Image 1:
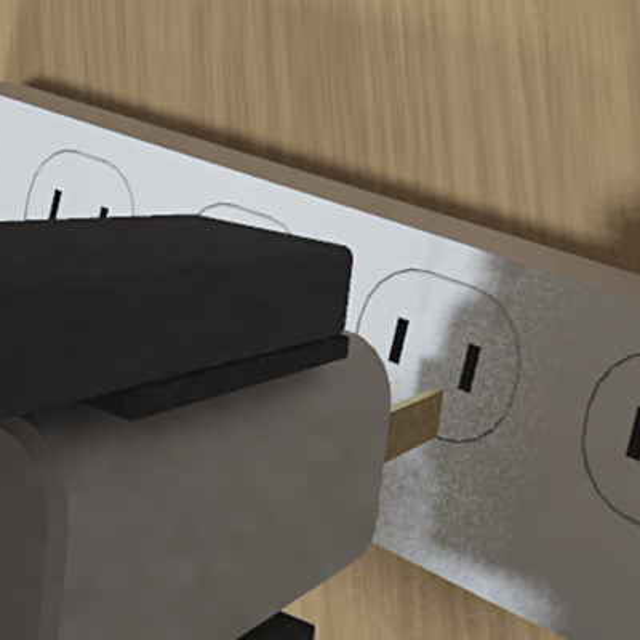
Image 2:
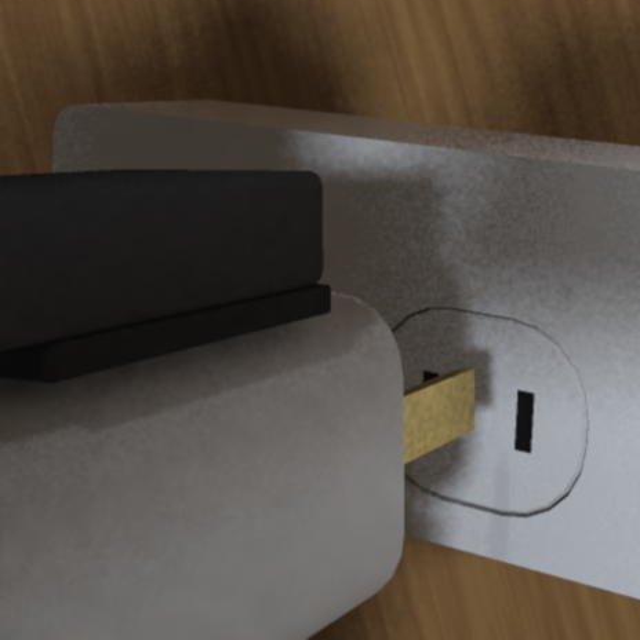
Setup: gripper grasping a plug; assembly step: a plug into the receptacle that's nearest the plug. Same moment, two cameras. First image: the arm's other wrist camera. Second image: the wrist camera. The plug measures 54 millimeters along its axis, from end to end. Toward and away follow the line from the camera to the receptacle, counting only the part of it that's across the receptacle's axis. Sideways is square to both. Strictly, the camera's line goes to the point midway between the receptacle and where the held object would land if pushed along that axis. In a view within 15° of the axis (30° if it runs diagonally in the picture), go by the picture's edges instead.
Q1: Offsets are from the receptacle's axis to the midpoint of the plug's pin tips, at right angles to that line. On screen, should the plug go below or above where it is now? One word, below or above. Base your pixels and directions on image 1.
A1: above
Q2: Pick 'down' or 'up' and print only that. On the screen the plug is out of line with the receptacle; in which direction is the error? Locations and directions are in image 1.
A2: down
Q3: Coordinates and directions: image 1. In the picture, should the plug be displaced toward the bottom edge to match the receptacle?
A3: No
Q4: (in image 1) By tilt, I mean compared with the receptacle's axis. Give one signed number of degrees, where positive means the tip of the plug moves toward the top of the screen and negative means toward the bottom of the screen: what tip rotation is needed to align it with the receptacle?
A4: -3
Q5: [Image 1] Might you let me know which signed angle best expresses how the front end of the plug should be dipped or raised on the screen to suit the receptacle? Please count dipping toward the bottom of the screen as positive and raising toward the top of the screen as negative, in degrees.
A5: +3°
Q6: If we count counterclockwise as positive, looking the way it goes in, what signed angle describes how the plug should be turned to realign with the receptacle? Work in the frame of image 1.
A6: -6°
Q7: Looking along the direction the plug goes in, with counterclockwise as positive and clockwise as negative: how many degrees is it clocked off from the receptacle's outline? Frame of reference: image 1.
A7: 6°
